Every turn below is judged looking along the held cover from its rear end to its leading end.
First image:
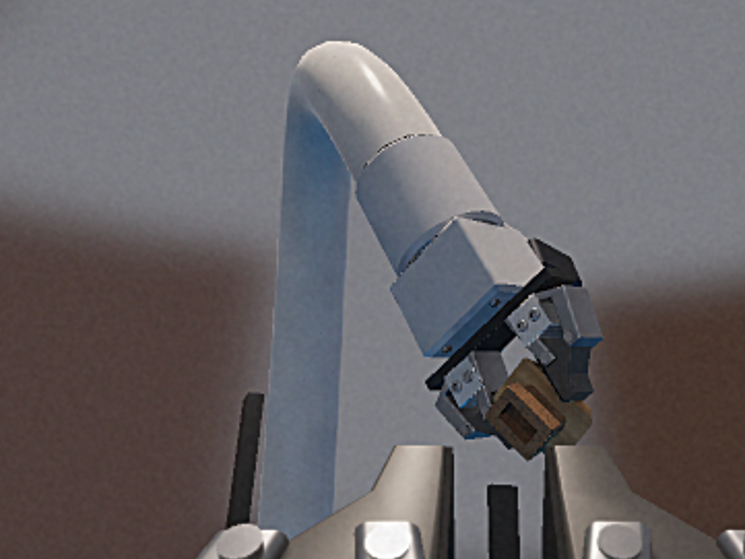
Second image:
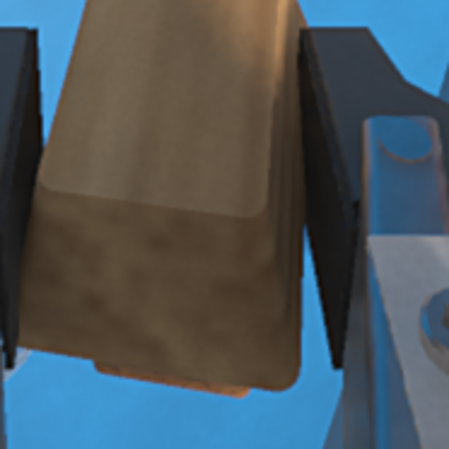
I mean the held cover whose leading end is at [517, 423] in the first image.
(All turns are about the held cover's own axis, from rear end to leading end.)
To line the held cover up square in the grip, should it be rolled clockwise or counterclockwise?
counterclockwise
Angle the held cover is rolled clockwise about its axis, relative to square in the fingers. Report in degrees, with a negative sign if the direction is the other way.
9.6
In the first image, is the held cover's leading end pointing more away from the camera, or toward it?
toward
